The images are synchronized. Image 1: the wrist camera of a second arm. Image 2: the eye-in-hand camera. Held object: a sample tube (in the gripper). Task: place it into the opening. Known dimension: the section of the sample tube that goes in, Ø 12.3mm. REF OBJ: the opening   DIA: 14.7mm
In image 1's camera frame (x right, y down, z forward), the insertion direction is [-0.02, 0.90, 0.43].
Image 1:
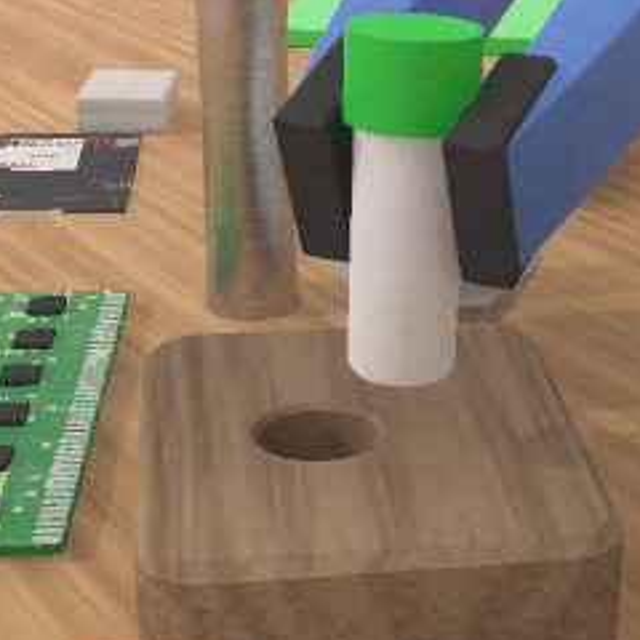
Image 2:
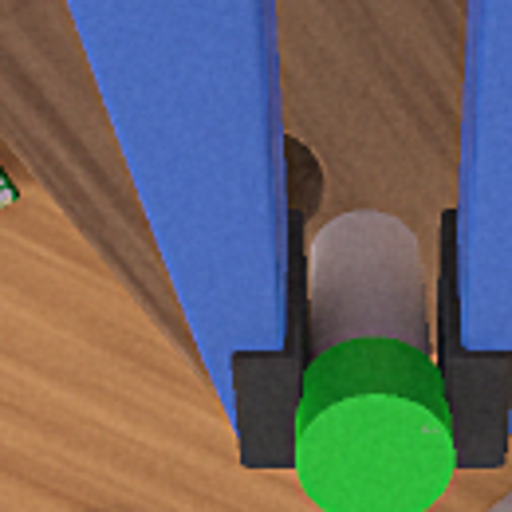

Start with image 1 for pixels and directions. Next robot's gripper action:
Tilt the sample tube's back end 2 deg to the left, pivoting on its tip. Shift the sample tube 10 mm to the left and 7 mm away from the viewer. Then push it straight in.
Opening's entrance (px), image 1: [318, 430]
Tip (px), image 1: [400, 367]
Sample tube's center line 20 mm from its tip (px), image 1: [407, 200]
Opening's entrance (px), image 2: [259, 188]
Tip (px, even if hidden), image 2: [365, 255]
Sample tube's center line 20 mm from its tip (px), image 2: [369, 352]
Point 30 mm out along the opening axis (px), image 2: [246, 335]
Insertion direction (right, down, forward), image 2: [0.00, -0.56, 0.83]
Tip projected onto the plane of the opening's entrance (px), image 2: [365, 203]
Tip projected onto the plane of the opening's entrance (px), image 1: [401, 456]
